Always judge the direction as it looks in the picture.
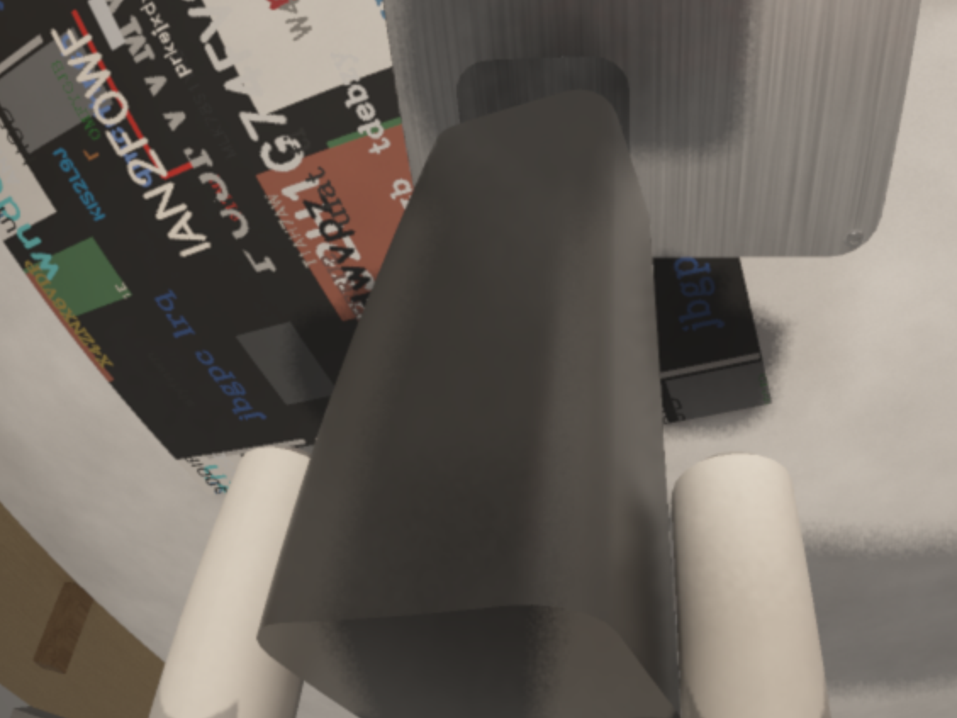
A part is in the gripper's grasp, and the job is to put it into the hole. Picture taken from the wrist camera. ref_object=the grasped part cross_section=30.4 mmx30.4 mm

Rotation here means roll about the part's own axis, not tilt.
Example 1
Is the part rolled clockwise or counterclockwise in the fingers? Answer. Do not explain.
counterclockwise
